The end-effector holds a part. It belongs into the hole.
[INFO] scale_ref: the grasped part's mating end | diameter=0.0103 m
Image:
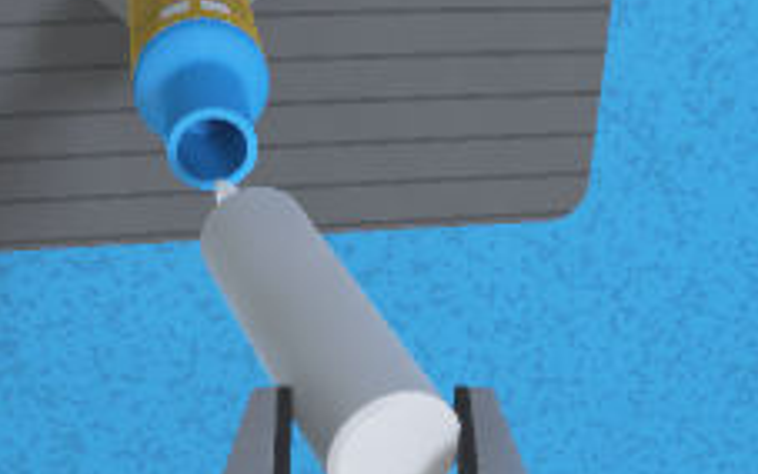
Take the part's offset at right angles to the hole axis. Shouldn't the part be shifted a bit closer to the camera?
No
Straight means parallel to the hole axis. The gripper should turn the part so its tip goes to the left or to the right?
So the tip goes to the right.
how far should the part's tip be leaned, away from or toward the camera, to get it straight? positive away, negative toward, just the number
-3°
